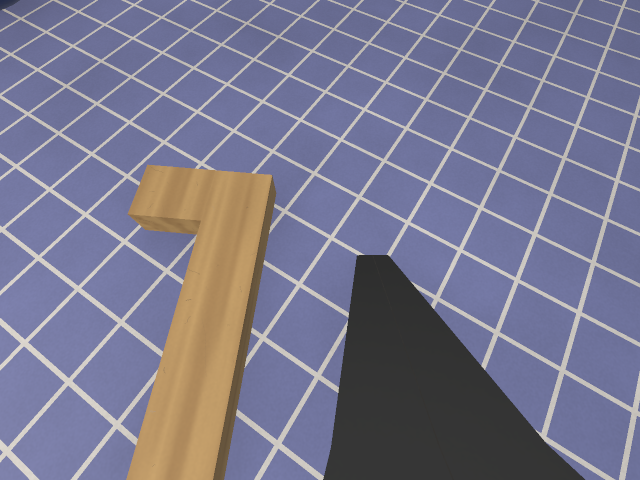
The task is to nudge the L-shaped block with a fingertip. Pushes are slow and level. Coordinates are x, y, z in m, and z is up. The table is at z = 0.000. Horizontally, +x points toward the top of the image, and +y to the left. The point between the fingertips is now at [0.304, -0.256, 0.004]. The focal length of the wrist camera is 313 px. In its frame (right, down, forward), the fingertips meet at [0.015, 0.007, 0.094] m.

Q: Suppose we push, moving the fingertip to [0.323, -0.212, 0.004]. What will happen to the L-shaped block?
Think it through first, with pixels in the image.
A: The push goes from [370, 264] to [231, 210].
In the image, it goes mostly left.
The center of mass is at [209, 279].
The push's line passes above the center of mass.
Pushing left, above the center of mass, turns it counterclockwise.
Answer: It slides, and turns counterclockwise by about 15° (seen from above).
